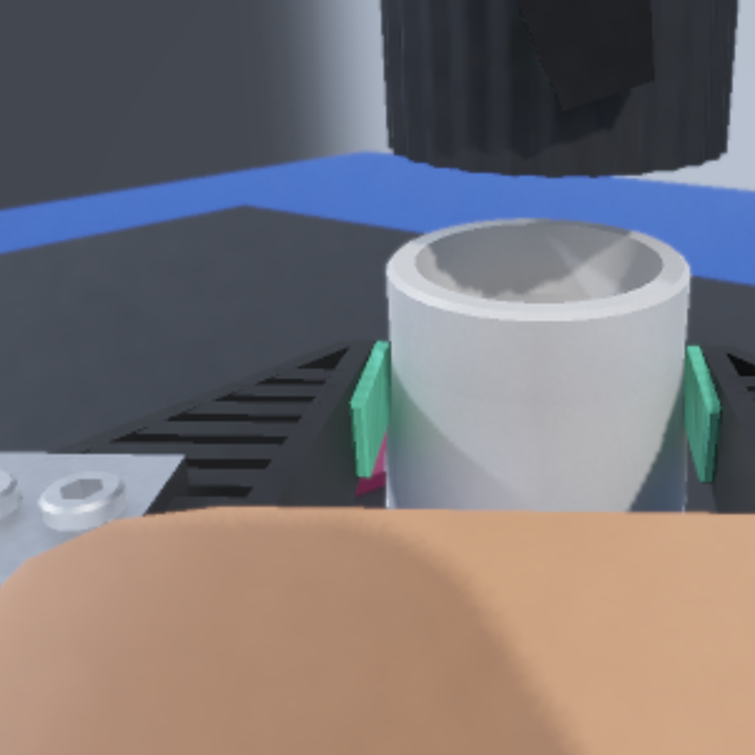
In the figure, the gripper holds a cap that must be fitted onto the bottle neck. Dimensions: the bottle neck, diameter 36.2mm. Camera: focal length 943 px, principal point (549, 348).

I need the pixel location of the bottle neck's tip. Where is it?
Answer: (539, 258)
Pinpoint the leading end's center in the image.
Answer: (557, 144)
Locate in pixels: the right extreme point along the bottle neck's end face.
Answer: (683, 261)
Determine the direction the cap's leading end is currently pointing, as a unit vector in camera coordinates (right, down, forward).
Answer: [-0.01, 0.93, 0.37]
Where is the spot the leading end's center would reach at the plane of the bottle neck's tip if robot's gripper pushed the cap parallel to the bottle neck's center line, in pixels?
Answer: (555, 230)
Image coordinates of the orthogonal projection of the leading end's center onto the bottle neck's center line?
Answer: (540, 164)
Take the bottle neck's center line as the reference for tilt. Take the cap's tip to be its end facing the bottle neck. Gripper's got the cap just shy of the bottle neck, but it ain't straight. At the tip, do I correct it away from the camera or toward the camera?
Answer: Away
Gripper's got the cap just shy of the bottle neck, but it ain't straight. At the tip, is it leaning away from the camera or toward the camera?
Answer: Toward
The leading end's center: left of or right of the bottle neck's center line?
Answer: Right
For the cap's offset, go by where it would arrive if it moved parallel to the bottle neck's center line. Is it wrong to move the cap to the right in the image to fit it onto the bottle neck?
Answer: Yes
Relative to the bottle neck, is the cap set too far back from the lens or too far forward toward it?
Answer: Too far back from the lens, 11.8 mm.
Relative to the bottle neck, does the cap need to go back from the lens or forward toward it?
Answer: Forward toward the lens, 11.8 mm.
